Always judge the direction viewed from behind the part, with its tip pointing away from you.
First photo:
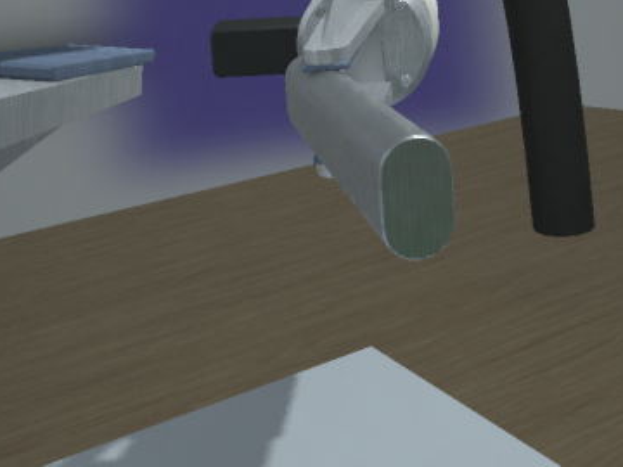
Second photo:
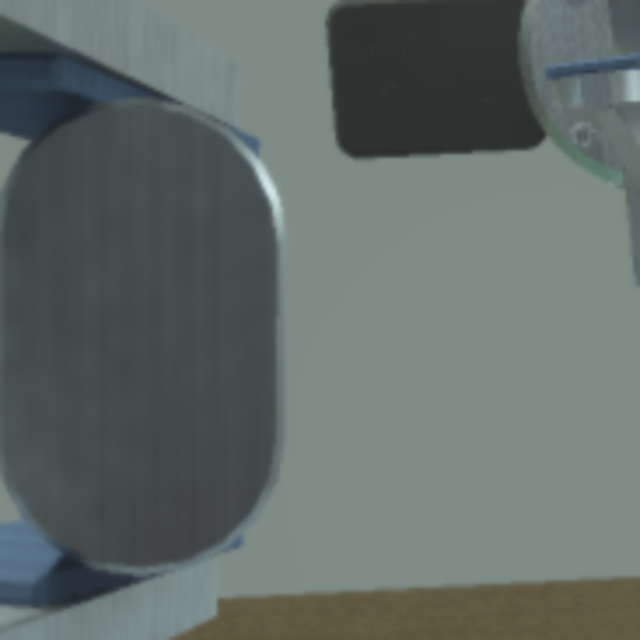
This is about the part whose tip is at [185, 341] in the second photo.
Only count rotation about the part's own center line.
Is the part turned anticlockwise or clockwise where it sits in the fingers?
anticlockwise
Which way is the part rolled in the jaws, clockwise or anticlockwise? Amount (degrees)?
2° anticlockwise
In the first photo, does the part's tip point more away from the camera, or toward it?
toward
